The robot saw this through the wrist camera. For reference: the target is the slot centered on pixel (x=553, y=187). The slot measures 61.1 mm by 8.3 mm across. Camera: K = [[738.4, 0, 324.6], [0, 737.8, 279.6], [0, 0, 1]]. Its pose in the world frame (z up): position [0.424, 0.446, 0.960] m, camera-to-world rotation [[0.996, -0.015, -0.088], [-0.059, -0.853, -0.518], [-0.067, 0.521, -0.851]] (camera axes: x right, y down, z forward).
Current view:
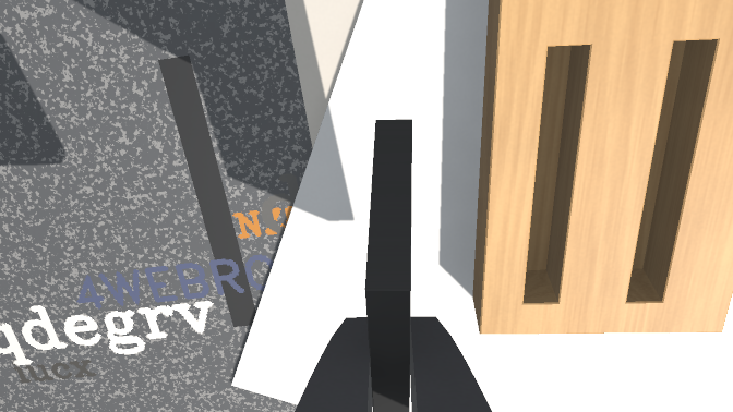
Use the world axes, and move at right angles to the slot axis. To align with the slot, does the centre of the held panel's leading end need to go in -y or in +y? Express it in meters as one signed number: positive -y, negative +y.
-0.0027
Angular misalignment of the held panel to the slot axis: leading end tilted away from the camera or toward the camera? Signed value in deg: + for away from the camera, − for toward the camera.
-17
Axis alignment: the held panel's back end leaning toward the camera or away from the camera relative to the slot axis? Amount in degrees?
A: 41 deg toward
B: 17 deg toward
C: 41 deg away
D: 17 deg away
D
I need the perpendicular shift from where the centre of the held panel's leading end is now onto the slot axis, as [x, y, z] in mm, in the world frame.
[34.8, 2.7, 0.0]
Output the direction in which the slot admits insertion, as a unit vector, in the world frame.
[0.00, 0.00, -1.00]
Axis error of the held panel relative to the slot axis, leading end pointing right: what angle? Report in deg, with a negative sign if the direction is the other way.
7
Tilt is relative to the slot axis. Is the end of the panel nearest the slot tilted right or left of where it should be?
right
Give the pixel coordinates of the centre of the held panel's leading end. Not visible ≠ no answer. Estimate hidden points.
(395, 234)
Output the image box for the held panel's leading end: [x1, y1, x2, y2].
[375, 118, 412, 321]
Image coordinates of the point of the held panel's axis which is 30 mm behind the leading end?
(392, 353)
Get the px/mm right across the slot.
4.8
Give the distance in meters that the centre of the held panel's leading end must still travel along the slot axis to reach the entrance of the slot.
0.0156 m
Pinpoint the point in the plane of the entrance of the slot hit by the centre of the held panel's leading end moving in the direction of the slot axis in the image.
(394, 202)
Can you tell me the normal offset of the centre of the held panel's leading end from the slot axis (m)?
0.0349 m
